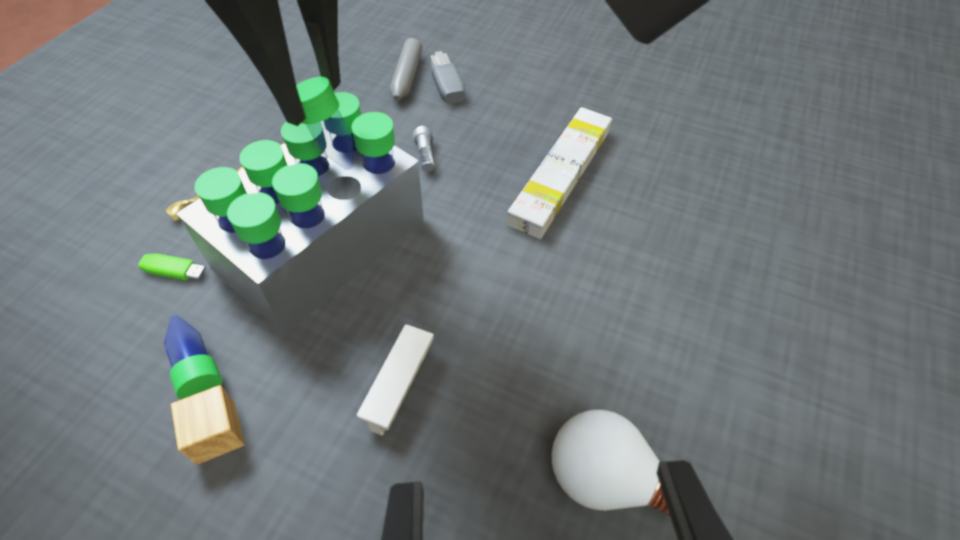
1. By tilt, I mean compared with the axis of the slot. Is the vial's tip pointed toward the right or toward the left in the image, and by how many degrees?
Toward the right, 13°

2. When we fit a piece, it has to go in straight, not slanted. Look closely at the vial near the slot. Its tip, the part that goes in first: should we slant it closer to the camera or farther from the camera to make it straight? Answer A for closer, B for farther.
B

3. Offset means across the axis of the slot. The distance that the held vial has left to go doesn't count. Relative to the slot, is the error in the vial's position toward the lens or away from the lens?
Away from the lens

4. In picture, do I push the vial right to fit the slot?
No
